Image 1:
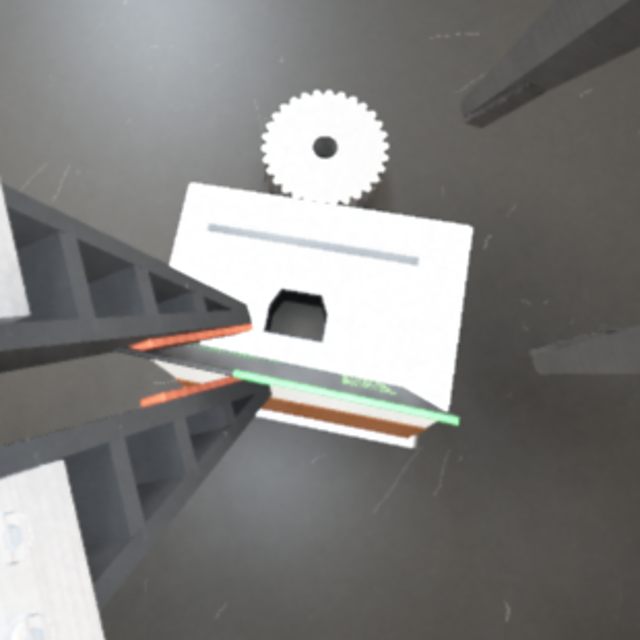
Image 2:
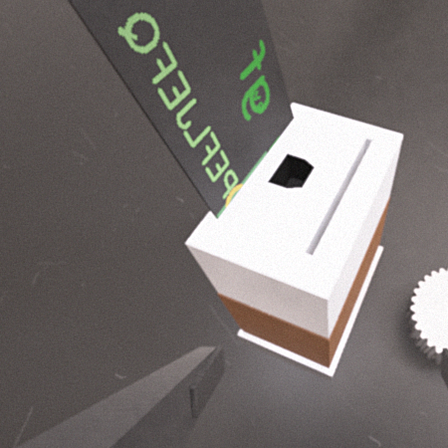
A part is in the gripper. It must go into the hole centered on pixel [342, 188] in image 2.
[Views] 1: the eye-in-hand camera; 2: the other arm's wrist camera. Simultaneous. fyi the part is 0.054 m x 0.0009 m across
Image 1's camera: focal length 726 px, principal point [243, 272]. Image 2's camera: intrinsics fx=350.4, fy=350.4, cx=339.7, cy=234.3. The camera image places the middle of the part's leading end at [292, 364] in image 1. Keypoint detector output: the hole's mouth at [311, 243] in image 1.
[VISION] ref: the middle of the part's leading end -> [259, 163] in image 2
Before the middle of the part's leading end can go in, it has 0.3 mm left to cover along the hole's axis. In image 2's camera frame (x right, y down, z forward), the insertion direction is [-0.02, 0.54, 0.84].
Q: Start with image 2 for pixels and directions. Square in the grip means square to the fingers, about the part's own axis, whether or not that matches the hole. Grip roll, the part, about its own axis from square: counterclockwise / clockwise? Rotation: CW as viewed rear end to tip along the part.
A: Clockwise

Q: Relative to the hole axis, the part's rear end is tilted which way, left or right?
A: Left

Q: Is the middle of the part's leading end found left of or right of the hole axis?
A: Left

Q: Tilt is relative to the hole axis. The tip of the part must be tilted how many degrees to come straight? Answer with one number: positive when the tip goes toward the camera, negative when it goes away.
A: -5°

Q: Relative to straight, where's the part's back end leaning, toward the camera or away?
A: It's leaning away from the camera.

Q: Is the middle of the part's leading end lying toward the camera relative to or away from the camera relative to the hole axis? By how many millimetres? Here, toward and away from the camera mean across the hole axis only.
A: 14.9 mm away

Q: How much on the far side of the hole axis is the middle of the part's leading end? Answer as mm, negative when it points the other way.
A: +14.9
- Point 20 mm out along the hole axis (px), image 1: [309, 215]
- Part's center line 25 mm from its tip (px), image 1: [284, 366]
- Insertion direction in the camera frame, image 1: [0.10, 0.28, 0.95]
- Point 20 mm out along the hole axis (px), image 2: [344, 144]
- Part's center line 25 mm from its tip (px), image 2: [233, 102]
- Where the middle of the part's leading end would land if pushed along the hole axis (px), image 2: [259, 164]
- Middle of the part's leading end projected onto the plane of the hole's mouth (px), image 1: [292, 364]

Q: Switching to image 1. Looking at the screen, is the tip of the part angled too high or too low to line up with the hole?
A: Too high

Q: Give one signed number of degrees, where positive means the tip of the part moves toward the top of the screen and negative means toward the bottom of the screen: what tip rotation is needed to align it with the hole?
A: -10
